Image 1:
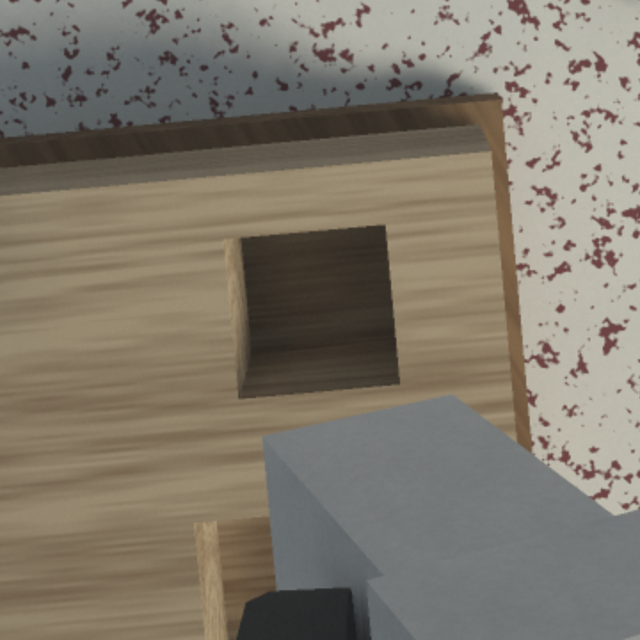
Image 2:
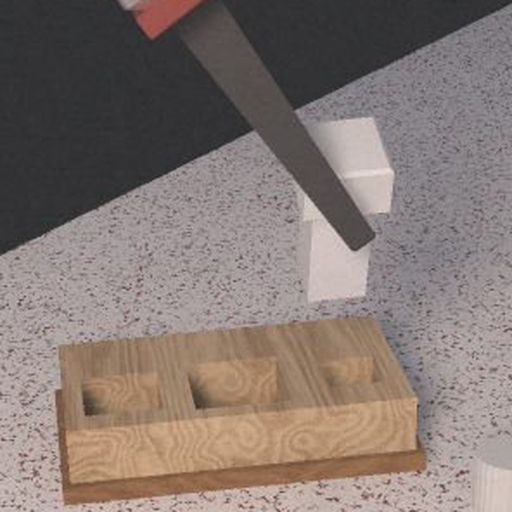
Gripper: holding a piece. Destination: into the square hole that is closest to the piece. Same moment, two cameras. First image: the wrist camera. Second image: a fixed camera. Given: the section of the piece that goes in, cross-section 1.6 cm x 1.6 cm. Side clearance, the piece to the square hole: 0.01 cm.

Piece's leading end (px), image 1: (366, 511)
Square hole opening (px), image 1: (311, 312)
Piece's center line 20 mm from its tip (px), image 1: (466, 617)
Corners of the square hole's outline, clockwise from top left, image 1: (223, 239), (385, 224), (400, 384), (238, 399)
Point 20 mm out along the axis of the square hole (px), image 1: (301, 374)
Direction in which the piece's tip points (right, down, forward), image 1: [-0.36, -0.03, 0.93]
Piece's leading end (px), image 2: (330, 279)
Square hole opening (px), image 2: (351, 371)
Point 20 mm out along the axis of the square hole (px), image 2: (352, 309)
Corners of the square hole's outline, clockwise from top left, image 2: (319, 361), (372, 355), (385, 381), (330, 386)
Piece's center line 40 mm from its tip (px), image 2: (339, 170)
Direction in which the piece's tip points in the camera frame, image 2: [0.06, 0.65, 0.75]
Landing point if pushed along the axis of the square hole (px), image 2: (330, 381)
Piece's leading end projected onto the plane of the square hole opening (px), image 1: (370, 381)
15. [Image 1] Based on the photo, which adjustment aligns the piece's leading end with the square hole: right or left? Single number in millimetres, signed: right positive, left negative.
-6.4
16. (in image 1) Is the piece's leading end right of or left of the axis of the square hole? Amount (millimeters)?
Right, 6.4 mm
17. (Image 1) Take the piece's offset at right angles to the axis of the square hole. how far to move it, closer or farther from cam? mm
closer, 6.5 mm
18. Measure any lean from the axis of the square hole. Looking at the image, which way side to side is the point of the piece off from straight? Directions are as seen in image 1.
Left
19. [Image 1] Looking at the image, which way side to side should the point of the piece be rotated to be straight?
Right
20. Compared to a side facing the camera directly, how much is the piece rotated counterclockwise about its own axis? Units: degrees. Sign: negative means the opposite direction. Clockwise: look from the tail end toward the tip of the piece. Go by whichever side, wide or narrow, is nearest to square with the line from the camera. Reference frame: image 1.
-35
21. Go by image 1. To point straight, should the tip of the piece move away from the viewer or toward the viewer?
toward
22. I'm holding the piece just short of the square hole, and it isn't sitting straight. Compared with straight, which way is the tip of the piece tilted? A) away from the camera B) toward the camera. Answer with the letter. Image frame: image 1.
A
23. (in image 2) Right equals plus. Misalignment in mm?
-6.2 mm
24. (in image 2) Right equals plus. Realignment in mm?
6.2 mm
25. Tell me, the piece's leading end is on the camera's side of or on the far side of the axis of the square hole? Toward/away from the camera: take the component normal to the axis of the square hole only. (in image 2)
Camera's side
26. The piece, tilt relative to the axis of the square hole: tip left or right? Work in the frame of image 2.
Left
